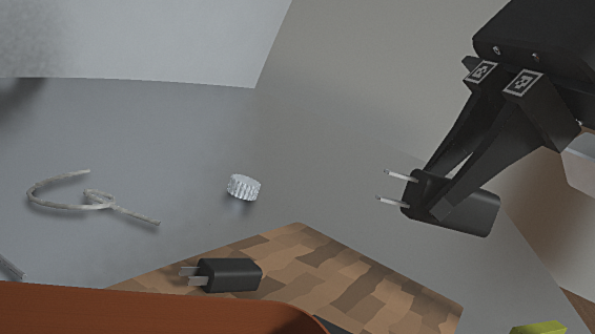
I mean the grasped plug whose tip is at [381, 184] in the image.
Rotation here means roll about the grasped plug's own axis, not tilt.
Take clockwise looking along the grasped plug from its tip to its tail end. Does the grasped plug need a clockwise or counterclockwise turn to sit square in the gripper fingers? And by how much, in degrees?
4.5° clockwise
